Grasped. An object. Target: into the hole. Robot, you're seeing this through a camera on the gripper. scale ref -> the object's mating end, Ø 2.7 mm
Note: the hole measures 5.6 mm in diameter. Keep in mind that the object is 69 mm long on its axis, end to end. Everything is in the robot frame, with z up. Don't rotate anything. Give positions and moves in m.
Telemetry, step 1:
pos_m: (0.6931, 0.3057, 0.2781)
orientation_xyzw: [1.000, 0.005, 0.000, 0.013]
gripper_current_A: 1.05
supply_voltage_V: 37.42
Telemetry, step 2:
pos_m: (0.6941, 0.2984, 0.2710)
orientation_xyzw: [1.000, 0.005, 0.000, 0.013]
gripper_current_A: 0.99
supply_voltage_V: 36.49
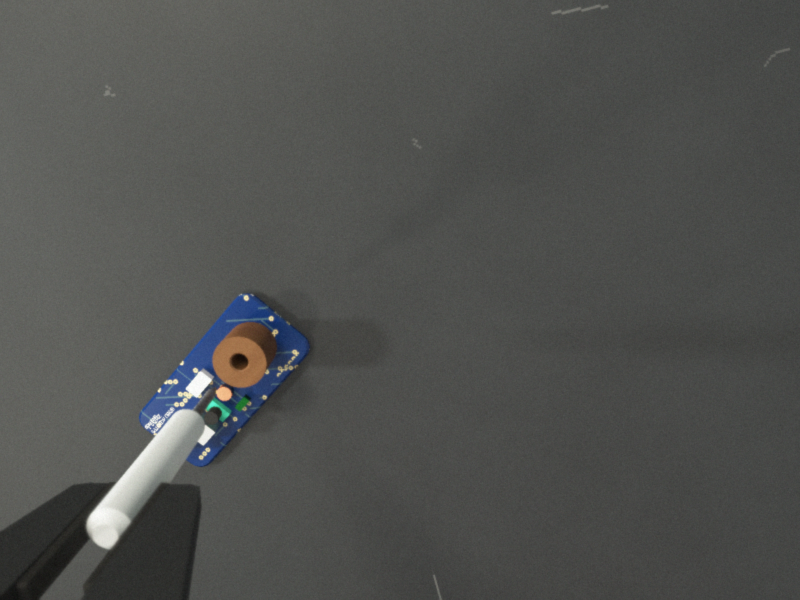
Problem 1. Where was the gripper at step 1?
(0.6931, 0.3057, 0.2781)

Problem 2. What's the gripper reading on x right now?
0.6941 m

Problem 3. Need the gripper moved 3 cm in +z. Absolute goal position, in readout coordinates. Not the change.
(0.6941, 0.2984, 0.3010)

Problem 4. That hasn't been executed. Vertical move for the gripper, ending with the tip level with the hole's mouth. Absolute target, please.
(0.6941, 0.2984, 0.2466)
